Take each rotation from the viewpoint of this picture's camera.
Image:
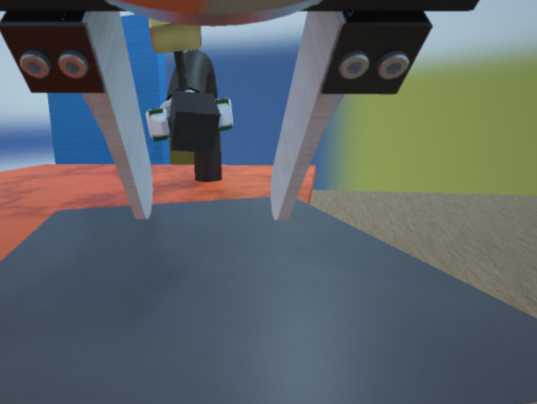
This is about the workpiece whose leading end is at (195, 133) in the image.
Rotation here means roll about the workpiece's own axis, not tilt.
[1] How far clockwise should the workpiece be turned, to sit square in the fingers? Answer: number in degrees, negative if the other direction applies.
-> -15
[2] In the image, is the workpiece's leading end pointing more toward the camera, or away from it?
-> toward
